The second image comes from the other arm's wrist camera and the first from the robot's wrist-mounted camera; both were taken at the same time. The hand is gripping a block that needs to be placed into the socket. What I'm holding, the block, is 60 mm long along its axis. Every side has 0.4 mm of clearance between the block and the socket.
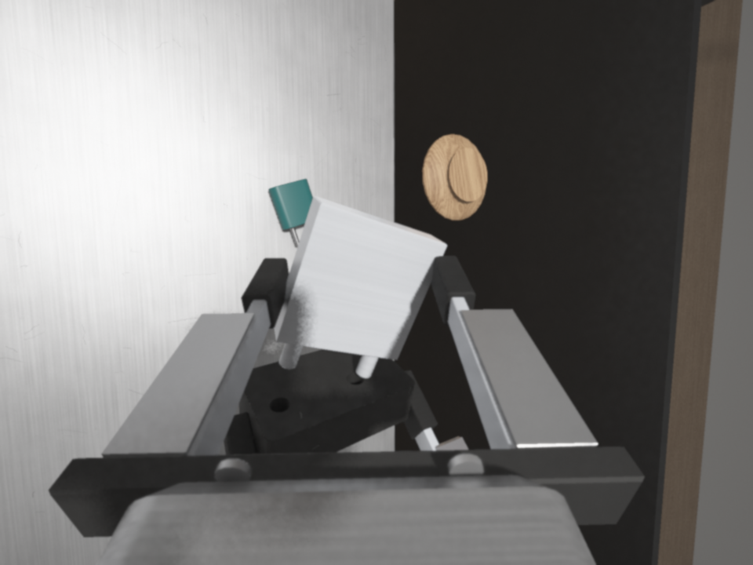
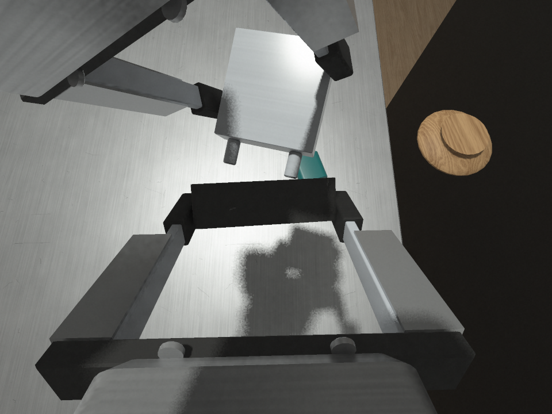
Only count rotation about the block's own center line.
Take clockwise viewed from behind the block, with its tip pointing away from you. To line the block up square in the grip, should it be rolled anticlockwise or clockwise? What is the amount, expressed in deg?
Clockwise, 19°
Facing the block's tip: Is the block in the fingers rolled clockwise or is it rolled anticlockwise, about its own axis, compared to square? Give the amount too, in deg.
Clockwise, 19°
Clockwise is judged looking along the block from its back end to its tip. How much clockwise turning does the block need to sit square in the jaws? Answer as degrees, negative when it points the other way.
19
